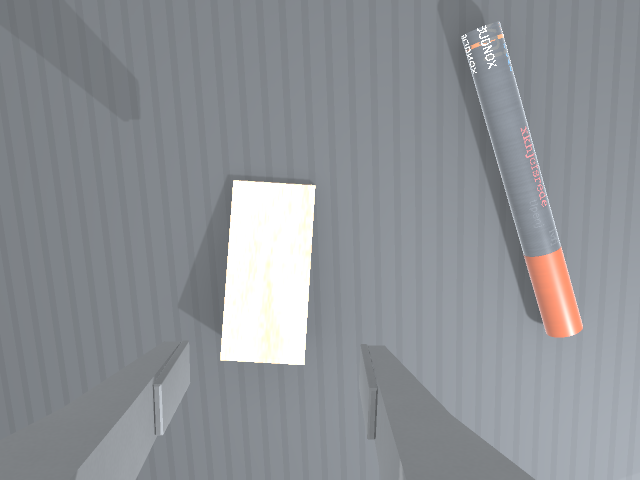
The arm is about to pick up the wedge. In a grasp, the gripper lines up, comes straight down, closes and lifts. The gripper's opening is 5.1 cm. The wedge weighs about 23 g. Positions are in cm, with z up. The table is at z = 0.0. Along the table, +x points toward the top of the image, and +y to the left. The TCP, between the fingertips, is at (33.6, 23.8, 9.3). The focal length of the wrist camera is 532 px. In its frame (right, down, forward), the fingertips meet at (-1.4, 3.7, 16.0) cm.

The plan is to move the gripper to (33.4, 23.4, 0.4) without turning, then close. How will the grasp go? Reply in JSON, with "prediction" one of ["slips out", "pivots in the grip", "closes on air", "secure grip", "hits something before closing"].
{"prediction": "hits something before closing"}

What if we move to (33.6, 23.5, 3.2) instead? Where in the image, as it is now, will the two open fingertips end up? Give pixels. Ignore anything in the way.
(232, 300) and (355, 303)
